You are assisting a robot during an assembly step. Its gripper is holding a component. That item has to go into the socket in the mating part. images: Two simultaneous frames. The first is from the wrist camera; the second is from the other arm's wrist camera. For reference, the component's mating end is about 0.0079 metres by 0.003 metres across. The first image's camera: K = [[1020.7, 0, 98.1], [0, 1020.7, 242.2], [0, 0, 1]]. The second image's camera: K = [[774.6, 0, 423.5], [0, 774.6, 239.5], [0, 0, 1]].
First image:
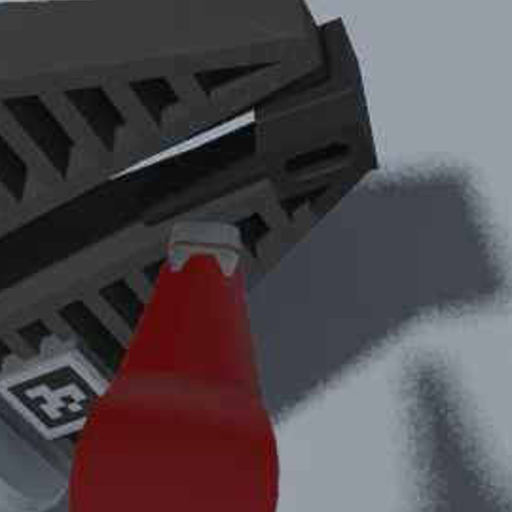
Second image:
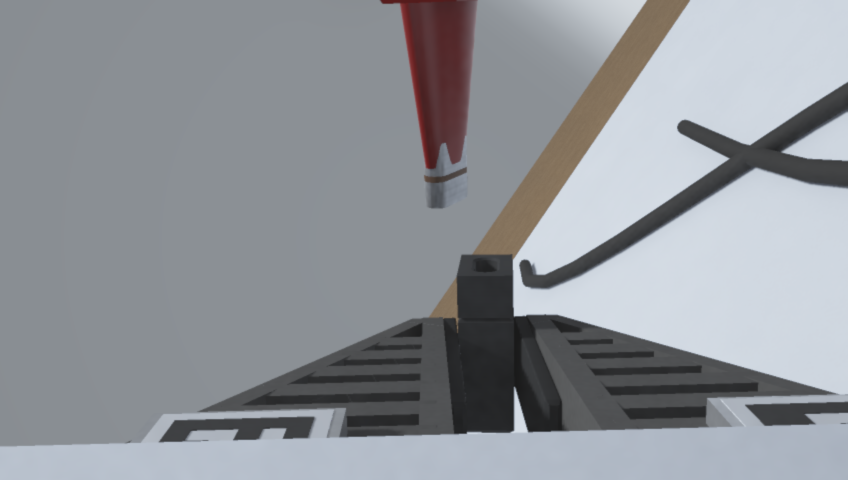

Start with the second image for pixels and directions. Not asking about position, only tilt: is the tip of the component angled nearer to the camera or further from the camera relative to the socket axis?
further
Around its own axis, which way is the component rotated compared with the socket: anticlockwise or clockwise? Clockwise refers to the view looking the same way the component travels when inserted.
clockwise
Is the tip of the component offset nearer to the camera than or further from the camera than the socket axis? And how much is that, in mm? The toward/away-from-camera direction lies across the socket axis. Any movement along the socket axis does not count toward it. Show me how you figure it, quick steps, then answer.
The second image: tip at [447, 201], socket at [485, 264]
The first image: tip at [206, 231], socket at [317, 161]
Let g be the gap along the axis, d the offset away from the second image's camera, and s the offset to the right in the second image
s ≈ -5.2 mm
In the second image it looks 8.2 mm out along the axis: 0.97 g + 0.24 d + 0.01 s = 8.2
In the first image it looks -13.4 mm across the axis (right is positive): 0.96 d + 0.28 s = -13.4
Solving: g = 11.6 mm, d = -12.4 mm
Answer: 12.4 mm nearer
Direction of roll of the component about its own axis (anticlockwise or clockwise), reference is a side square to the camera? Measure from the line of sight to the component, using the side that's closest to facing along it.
clockwise
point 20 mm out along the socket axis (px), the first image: [332, 278]
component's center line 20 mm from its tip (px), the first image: [190, 368]
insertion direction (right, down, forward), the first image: [0.08, -0.68, 0.73]
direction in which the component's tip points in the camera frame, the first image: [0.15, -0.71, 0.69]
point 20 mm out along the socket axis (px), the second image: [483, 127]
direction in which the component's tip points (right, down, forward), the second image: [0.04, 0.95, 0.30]
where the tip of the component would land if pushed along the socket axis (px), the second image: [449, 288]
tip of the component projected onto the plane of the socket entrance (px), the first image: [206, 167]
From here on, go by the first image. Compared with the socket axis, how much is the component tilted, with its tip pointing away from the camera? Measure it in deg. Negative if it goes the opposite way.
-2
